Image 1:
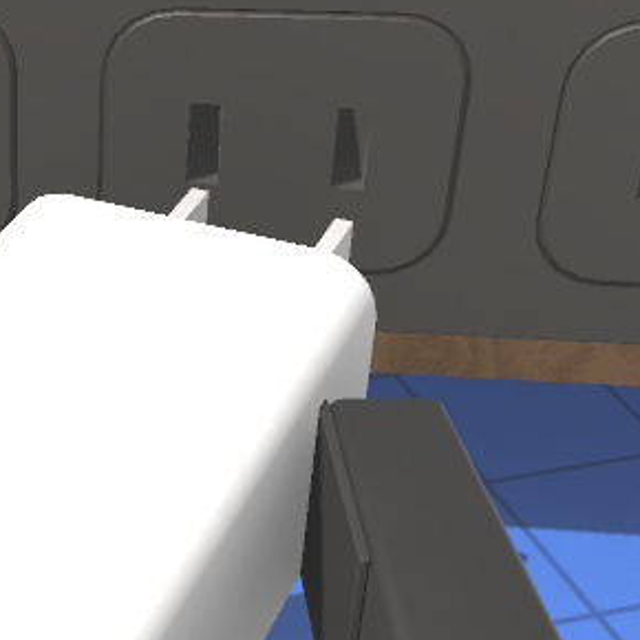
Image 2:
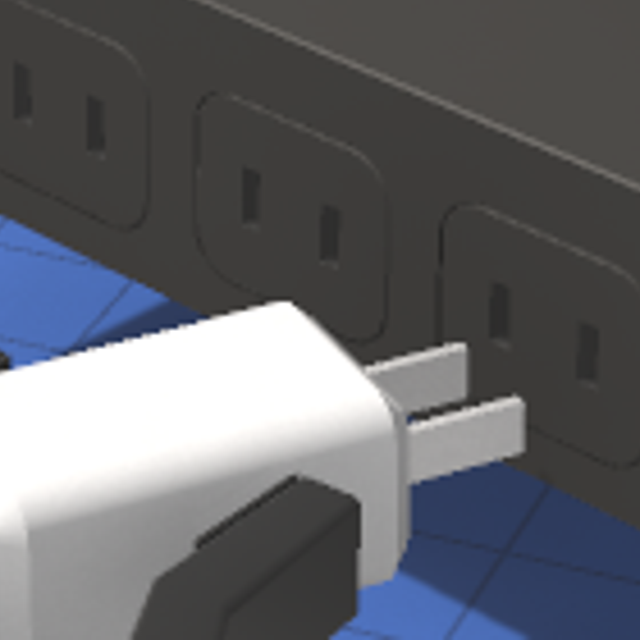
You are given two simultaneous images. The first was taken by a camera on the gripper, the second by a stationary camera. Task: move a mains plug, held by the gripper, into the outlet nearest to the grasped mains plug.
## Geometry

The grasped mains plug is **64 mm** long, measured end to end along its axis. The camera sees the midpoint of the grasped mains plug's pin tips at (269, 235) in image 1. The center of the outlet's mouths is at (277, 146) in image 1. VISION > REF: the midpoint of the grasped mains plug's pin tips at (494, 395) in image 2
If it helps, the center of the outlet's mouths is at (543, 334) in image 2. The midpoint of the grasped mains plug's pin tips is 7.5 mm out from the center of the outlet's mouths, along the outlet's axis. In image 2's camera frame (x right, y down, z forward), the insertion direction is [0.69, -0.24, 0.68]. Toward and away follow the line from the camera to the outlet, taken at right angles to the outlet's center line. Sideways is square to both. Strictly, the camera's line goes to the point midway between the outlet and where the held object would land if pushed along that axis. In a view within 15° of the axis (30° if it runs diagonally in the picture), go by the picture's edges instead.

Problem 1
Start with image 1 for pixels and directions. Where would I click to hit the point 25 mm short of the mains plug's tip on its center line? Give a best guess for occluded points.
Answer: (156, 385)
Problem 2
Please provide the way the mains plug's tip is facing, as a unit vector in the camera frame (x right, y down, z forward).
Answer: [0.48, -0.52, 0.70]
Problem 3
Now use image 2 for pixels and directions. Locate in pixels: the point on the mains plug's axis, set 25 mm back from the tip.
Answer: (289, 451)
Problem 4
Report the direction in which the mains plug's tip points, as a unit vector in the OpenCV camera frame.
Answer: [0.90, -0.16, 0.41]
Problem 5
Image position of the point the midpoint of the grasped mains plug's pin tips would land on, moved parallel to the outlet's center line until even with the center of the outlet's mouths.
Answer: (539, 371)
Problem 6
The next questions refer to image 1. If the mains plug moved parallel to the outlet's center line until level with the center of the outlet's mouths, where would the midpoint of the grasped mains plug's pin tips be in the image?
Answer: (268, 194)
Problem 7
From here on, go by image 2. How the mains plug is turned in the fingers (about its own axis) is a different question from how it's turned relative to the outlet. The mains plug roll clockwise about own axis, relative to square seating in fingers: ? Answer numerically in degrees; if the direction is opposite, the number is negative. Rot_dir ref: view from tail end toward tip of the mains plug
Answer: 0
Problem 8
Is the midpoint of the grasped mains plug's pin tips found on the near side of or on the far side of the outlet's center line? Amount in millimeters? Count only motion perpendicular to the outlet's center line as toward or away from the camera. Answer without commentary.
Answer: 3 mm to the far side
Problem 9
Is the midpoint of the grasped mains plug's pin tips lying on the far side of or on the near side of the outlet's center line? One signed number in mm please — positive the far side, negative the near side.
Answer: 3
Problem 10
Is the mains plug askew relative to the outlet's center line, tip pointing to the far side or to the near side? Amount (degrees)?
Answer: 16 deg to the near side
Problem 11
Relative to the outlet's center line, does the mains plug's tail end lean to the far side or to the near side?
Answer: Far side
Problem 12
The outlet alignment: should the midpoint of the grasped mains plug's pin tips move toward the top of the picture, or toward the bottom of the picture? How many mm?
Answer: 3 mm up
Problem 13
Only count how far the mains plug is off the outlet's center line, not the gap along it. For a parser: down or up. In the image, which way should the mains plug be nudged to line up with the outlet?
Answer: up
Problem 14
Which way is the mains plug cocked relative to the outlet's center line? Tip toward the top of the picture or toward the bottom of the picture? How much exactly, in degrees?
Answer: 12 deg down
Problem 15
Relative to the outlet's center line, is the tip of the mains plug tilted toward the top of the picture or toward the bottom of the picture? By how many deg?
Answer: 12 deg down
